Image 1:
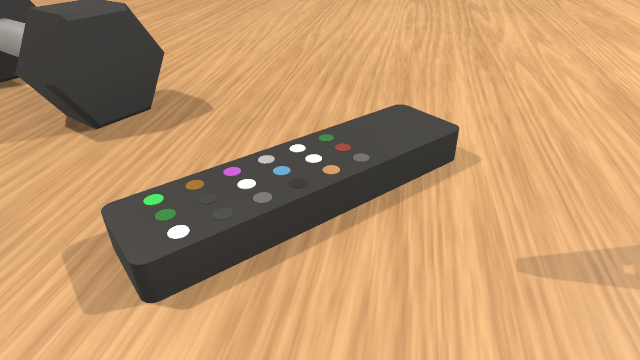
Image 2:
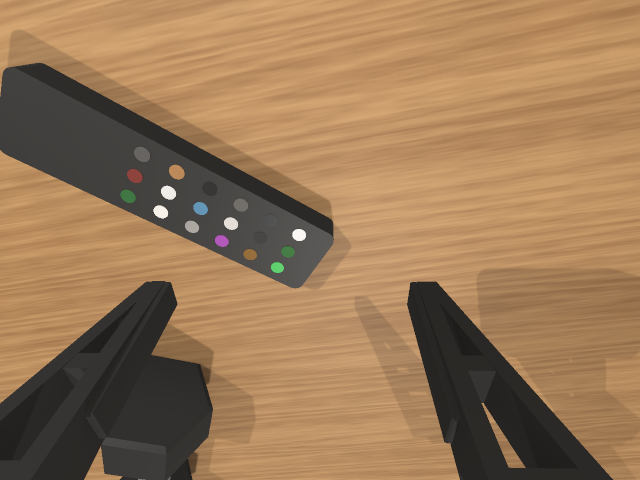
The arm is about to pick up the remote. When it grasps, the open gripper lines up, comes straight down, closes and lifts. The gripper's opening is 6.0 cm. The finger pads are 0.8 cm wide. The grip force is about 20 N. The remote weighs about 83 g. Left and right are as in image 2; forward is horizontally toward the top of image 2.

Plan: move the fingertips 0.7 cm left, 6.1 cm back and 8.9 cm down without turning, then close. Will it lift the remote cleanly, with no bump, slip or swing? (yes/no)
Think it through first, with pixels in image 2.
Open fingertips: (244, 271) and (351, 271)
Their height above the table: 1.0 cm
Way in: clear.
The fingers overlap it by 0.6 cm from their tips.
They meet a corner or a slope.
That's too steep for friction to hold.
Answer: no
